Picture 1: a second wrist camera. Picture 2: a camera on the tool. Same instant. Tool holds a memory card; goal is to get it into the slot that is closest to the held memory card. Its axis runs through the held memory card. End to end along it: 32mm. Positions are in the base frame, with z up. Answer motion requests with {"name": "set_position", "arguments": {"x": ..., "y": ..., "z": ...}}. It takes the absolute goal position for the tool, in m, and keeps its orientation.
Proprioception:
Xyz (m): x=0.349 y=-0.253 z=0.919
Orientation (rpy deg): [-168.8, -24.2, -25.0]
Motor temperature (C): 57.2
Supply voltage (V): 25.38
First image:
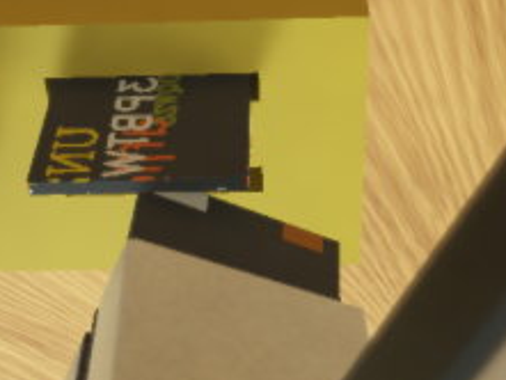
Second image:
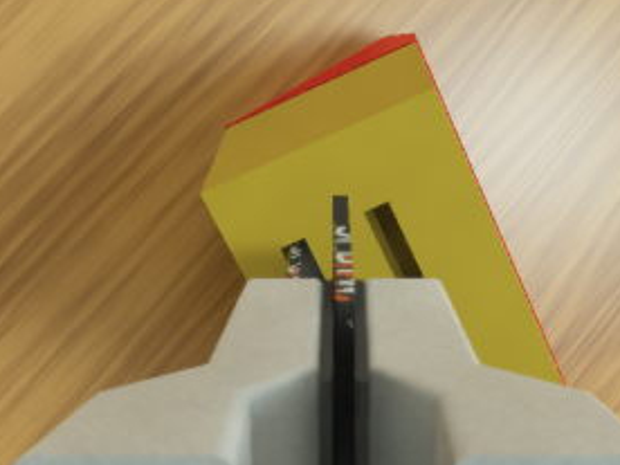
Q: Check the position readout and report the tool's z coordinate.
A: 0.919 m

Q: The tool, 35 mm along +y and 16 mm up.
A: {"name": "set_position", "arguments": {"x": 0.349, "y": -0.218, "z": 0.935}}
